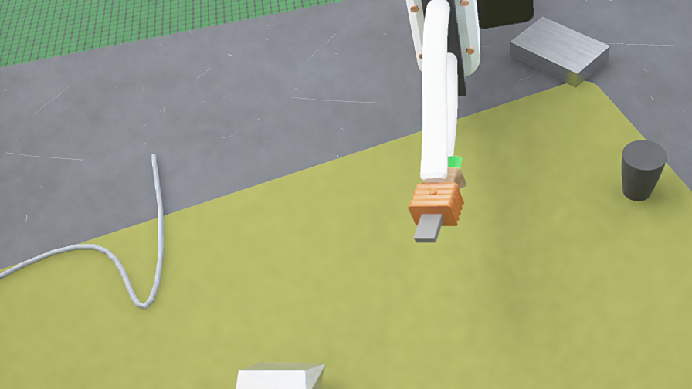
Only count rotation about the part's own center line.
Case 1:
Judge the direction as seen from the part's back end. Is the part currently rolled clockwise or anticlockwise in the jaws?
Clockwise
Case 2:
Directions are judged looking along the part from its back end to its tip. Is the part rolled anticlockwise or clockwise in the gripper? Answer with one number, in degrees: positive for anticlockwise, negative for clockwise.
-10
